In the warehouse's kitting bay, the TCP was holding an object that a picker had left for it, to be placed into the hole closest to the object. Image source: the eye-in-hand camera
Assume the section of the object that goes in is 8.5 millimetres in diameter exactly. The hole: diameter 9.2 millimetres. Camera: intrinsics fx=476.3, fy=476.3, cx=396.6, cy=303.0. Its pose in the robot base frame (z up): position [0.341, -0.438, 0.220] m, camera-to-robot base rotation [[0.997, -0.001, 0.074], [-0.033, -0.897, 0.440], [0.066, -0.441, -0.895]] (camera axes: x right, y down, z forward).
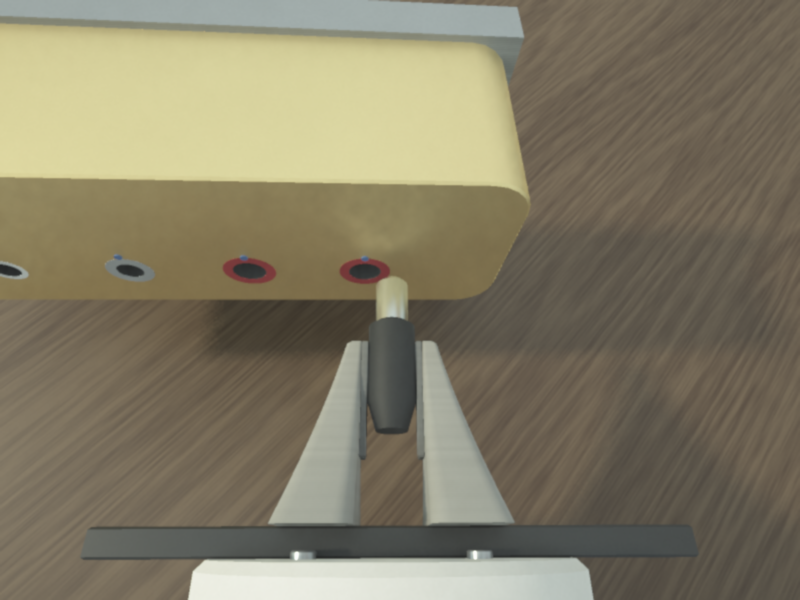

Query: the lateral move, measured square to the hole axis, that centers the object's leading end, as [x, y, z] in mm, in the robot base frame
[-7.4, 0.0, -4.1]
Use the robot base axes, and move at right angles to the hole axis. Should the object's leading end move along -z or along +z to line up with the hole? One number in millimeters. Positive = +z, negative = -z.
-4.1
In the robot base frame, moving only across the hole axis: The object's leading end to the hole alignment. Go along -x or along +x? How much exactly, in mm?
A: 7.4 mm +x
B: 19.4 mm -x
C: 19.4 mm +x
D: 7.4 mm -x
D
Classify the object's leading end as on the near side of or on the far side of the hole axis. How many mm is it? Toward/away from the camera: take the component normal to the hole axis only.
3.8 mm to the near side
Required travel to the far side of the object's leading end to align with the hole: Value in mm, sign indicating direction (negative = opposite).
3.8
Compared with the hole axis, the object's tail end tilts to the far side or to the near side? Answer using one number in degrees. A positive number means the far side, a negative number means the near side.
-1
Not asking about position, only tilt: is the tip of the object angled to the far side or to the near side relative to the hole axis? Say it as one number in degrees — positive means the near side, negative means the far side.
-1
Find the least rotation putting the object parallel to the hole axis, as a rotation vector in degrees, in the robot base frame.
[1, 0, 2]
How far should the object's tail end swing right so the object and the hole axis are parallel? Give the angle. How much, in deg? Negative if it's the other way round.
2
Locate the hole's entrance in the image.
(364,271)
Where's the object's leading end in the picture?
(391,281)
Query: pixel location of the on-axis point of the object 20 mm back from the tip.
(391,349)
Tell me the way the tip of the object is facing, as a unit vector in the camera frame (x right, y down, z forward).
[0.00, -0.89, 0.46]
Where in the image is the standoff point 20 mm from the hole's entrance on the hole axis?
(365,336)
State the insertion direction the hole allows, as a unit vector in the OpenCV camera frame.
[-0.03, -0.90, 0.44]
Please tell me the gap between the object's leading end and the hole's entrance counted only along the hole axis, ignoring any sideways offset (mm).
5.5
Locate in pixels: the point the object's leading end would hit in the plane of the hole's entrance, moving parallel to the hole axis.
(391,264)
